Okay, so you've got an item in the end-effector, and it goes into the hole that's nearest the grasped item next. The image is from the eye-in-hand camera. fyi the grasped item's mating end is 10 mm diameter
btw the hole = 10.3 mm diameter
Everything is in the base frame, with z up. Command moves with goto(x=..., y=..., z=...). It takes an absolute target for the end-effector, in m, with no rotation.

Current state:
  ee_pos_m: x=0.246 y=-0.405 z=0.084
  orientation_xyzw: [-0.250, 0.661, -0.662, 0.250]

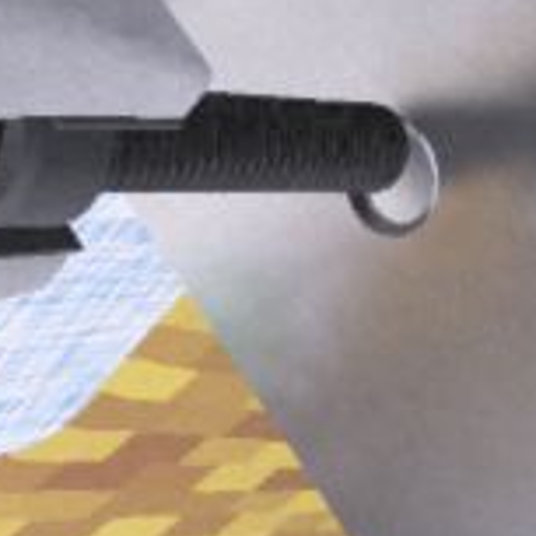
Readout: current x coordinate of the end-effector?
0.246
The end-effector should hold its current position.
goto(x=0.246, y=-0.405, z=0.084)
